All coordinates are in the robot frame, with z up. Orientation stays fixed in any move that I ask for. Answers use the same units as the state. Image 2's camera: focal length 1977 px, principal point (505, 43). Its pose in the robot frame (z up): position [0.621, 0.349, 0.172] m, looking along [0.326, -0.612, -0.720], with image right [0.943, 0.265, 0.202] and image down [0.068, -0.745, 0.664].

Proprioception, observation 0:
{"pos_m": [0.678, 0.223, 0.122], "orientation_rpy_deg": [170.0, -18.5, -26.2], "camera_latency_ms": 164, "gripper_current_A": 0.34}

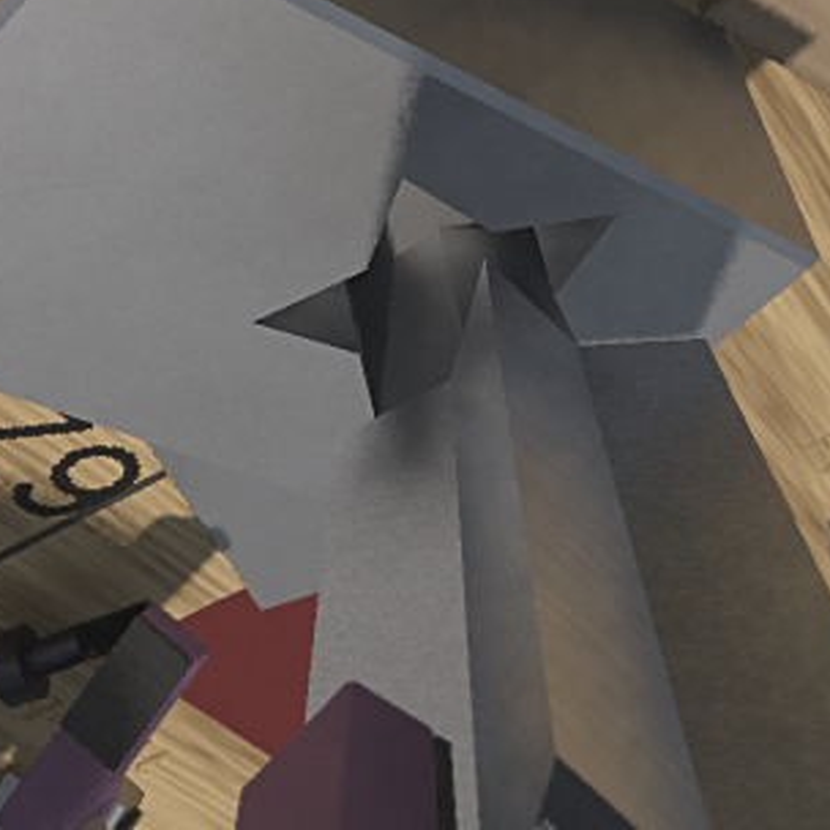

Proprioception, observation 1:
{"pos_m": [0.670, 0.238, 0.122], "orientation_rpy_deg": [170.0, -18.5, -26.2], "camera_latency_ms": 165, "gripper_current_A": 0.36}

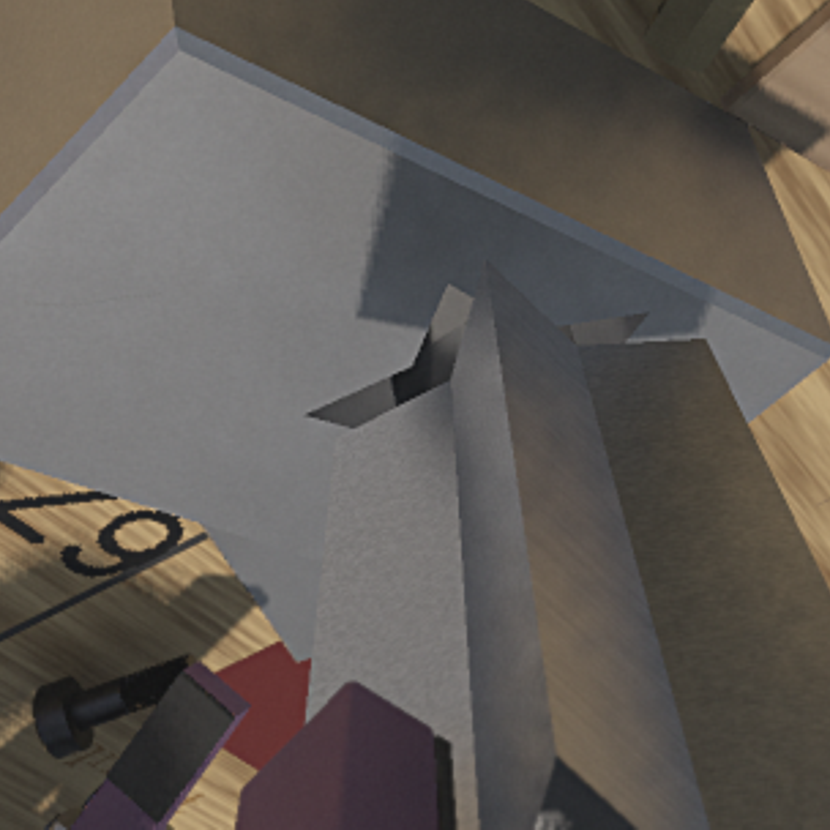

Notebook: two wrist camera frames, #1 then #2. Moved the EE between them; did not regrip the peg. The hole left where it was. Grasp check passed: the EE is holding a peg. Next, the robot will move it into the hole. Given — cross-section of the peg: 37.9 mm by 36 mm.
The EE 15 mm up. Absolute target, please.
[0.670, 0.238, 0.137]

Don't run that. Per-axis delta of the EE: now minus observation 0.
[-0.008, 0.015, 0.000]
